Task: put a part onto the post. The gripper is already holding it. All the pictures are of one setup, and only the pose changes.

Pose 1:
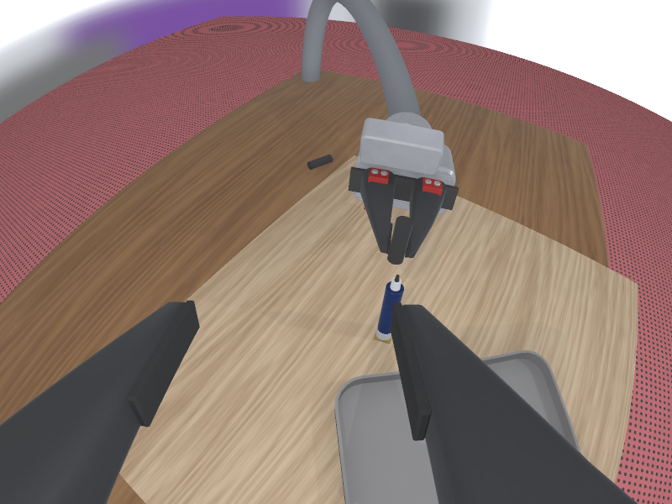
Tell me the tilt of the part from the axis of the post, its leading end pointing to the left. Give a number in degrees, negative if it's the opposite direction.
2

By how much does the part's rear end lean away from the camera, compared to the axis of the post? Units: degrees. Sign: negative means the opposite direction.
1

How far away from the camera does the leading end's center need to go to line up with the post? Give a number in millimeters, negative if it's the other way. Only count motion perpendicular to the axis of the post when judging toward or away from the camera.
-5.6
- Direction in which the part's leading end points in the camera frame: [-0.08, 0.74, 0.67]

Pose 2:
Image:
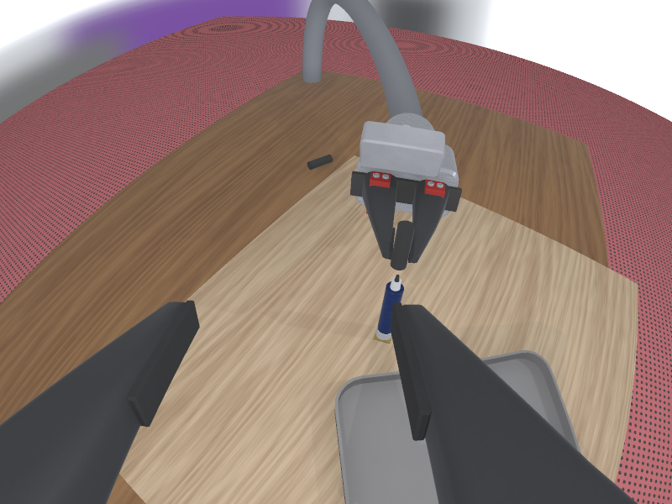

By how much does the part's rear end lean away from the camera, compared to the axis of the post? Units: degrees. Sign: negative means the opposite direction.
2
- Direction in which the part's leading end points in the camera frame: [-0.04, 0.76, 0.65]

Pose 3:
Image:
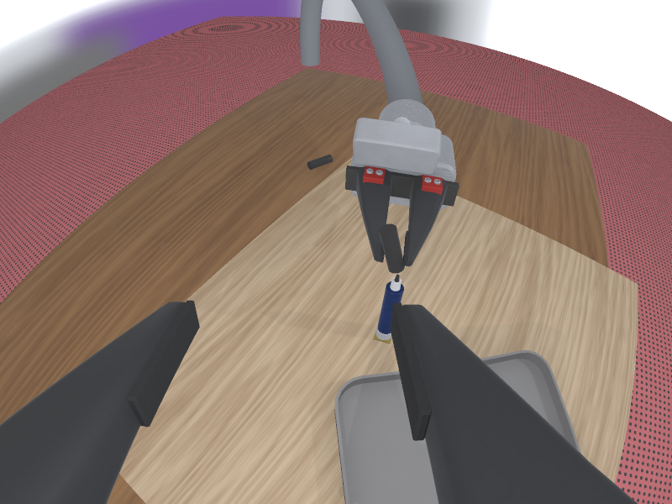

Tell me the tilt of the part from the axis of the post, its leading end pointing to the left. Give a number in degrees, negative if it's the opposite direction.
-18

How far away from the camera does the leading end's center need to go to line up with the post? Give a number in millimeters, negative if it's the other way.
3.0
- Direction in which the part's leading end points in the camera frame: [0.27, 0.74, 0.61]

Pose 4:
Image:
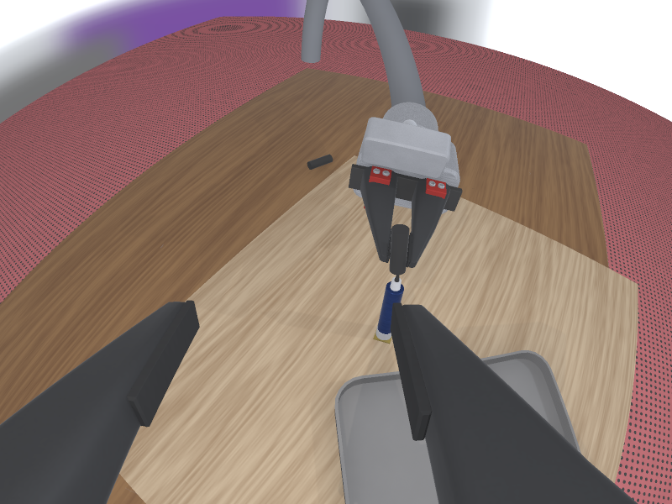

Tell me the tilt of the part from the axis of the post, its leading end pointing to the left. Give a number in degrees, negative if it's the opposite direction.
-6

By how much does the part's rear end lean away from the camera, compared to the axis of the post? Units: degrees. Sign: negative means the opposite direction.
4

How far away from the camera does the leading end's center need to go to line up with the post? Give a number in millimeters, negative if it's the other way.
3.4
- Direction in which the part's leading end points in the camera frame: [0.04, 0.79, 0.61]

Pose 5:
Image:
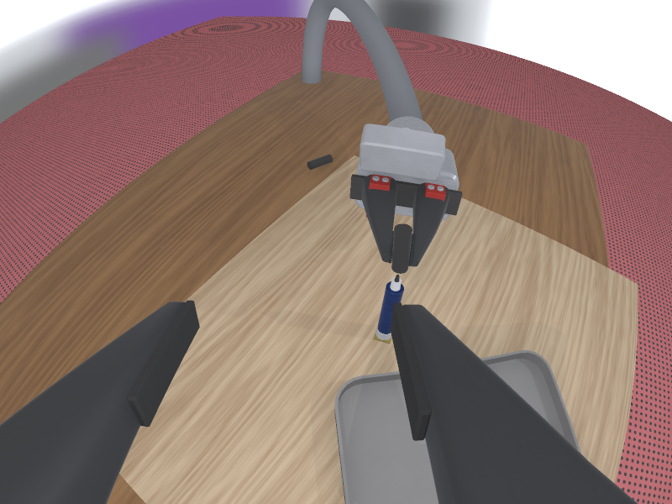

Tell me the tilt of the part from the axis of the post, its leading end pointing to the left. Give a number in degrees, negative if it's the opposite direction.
-5

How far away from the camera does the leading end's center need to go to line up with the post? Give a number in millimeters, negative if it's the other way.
2.9
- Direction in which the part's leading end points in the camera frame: [0.05, 0.74, 0.67]

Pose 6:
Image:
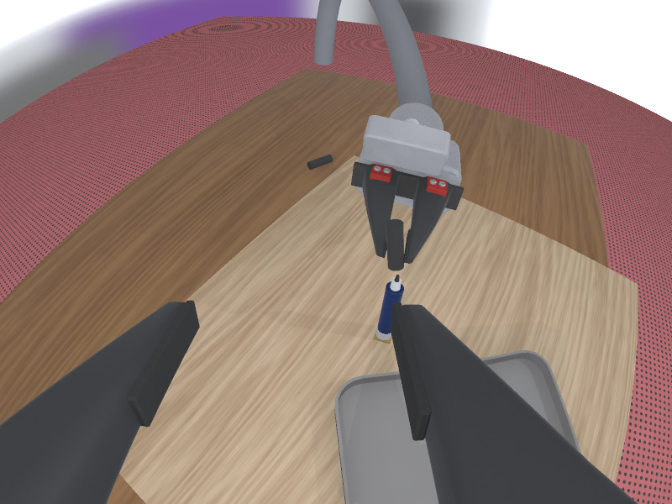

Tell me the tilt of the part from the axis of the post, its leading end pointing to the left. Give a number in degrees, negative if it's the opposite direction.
-11

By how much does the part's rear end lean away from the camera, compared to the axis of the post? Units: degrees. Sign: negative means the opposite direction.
9
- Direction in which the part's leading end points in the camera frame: [0.11, 0.85, 0.52]

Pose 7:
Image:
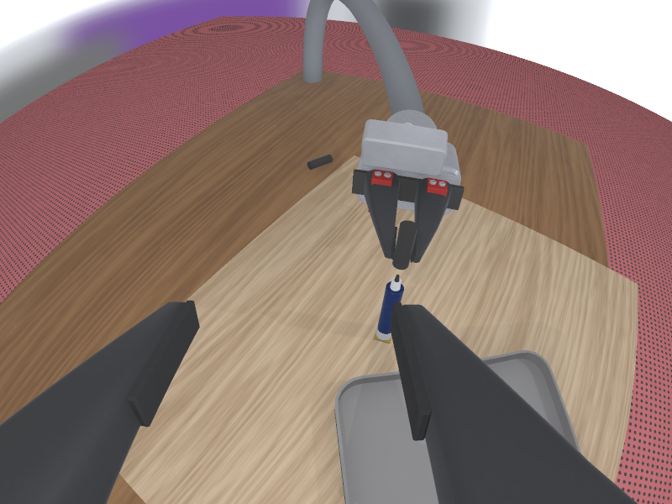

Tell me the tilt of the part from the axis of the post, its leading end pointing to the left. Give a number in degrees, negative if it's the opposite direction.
0

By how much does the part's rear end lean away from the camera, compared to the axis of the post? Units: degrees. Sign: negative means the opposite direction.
0

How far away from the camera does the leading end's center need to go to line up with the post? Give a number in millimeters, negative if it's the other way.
0.0
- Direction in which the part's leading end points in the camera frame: [-0.04, 0.73, 0.68]

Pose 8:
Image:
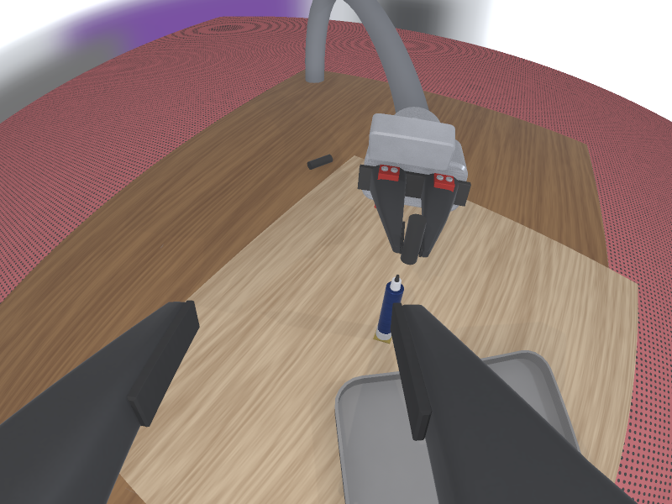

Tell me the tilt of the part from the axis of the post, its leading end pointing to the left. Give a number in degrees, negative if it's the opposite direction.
0

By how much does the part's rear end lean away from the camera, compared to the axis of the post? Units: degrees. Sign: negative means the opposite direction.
1
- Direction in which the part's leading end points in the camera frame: [-0.04, 0.74, 0.67]
